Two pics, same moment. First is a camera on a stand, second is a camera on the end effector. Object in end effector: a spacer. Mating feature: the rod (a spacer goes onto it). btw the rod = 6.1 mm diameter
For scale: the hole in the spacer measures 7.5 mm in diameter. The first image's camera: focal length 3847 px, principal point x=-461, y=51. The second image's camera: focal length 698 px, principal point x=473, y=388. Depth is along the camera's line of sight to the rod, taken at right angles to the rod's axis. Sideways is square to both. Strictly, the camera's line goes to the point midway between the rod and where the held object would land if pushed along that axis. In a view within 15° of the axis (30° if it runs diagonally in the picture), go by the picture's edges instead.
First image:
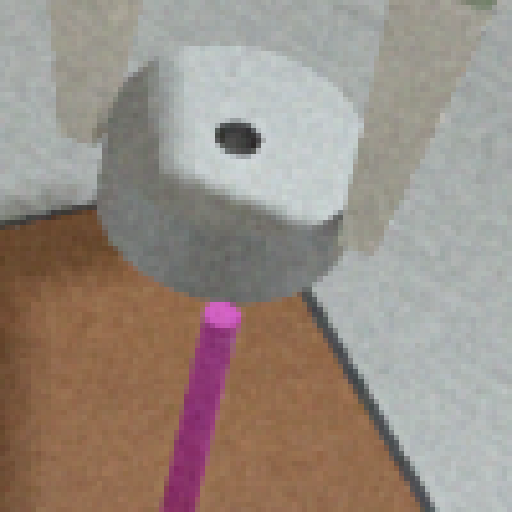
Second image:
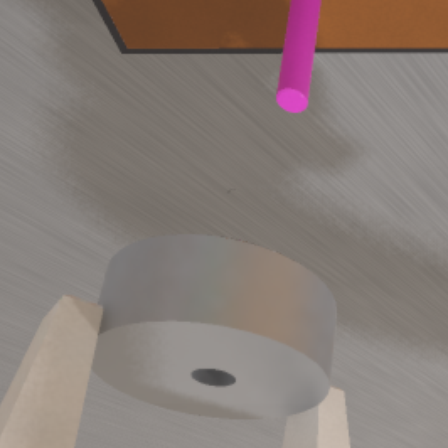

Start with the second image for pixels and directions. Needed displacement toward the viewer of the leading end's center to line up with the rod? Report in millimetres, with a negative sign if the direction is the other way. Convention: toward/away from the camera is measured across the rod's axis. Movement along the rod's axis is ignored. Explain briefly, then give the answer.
The second image: leading end at x=226, y=298, rod at x=291, y=102
The first image: leading end at x=223, y=207, rod at x=222, y=313
Let g be the gap along the axis, d the offset away from the second image's camera, and s the offset to the right in the second image
s ≈ -6.1 mm
In the second image it looks 36.2 mm out along the axis: 0.71 g + 0.7 d + 0.02 s = 36.2
In the first image it looks 16.3 mm out along the axis: 0.66 g - 0.74 d + 0.16 s = 16.3
Solving: g = 39.5 mm, d = 11.9 mm
Final answer: 11.9

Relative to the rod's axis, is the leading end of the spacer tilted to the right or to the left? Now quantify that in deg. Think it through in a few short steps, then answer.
Leading end at x=226, y=298
10 mm back along its center line: x=218, y=346
If it were straight, that would be at x=218, y=346
The difference has a component of 0.0 px to the left
At about 5.95 px/mm, that's 0.0 / 5.95 = 0.0 mm
Its rear end leans asin(0.0 / 10) = 0° that way
Final answer: 0°

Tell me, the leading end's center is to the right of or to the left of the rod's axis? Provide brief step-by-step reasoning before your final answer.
Leading end at x=226, y=298, rod at x=291, y=102
Gap along the axis ≈ 39.5 mm
Pushed straight on, it lands at x=254, y=135
Its miss has a component of 32.2 px to the left
Scale that way ≈ 5.26 px/mm
Offset = 32.2 / 5.26 = 6.1 mm
Final answer: left
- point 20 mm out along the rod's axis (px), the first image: x=240, y=234
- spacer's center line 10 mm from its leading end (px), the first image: x=232, y=164
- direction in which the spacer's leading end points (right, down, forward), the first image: [-0.02, 0.69, 0.72]
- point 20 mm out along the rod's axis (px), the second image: x=280, y=183
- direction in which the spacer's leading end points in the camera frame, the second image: [0.00, -0.91, 0.41]
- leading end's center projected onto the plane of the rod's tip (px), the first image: x=188, y=365

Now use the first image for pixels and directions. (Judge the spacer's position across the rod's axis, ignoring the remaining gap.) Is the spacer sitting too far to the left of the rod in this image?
Yes

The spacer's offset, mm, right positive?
-3.5 mm
